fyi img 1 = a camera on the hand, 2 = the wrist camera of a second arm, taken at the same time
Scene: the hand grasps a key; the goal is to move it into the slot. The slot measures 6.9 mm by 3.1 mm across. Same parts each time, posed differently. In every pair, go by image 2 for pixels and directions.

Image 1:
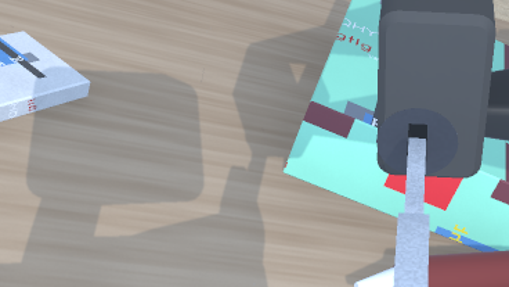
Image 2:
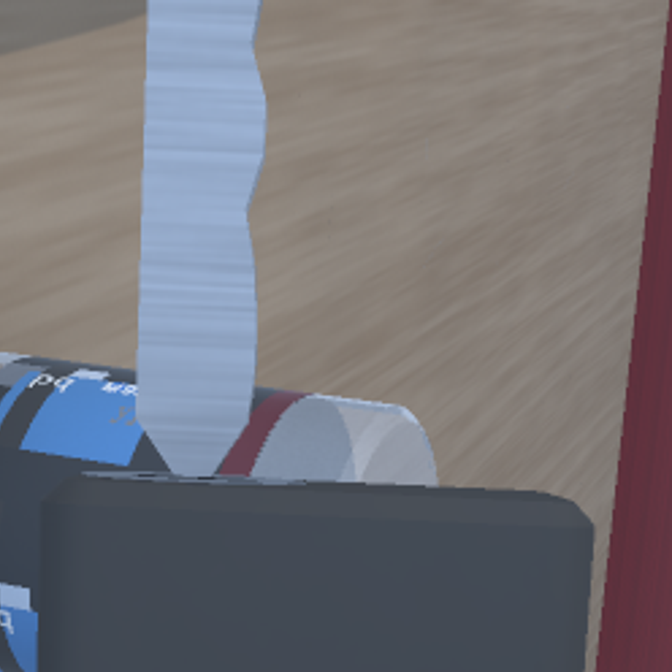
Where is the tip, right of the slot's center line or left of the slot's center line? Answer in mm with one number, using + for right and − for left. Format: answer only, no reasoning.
0.0
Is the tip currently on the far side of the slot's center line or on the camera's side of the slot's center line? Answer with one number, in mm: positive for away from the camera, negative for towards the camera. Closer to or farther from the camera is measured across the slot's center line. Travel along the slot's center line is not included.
0.0
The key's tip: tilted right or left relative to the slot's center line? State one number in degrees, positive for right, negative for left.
0
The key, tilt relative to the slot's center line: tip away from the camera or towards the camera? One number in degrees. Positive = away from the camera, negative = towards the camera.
0
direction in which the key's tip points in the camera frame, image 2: [-0.04, 0.99, 0.16]

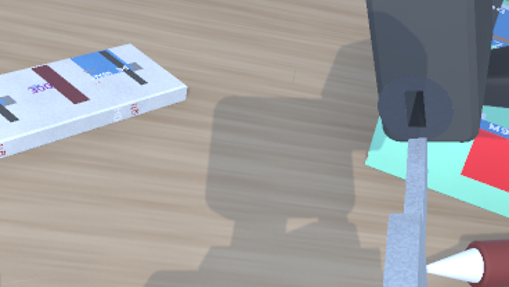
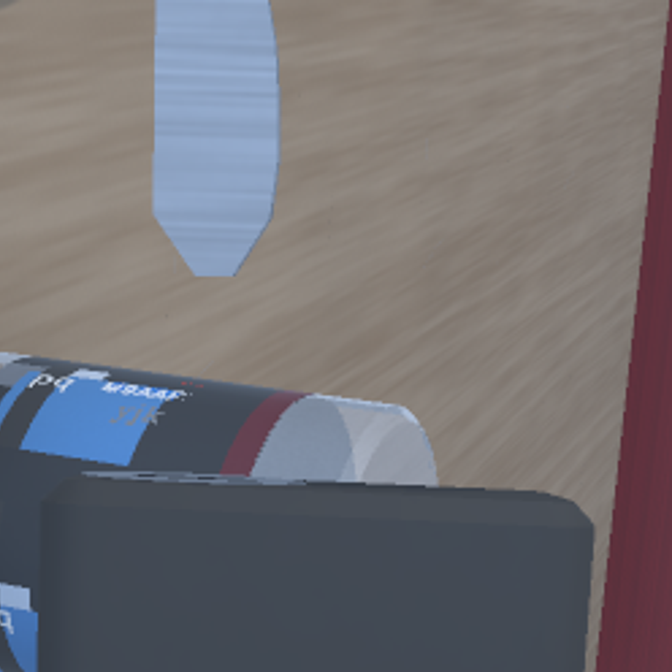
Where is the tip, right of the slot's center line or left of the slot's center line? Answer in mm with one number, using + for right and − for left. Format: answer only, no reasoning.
+0.8
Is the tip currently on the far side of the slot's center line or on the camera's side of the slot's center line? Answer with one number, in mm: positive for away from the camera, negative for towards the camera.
-2.1
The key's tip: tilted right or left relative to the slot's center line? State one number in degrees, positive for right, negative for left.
+1
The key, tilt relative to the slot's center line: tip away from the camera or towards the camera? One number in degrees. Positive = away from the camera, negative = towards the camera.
+6
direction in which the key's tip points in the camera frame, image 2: [-0.03, 0.96, 0.26]
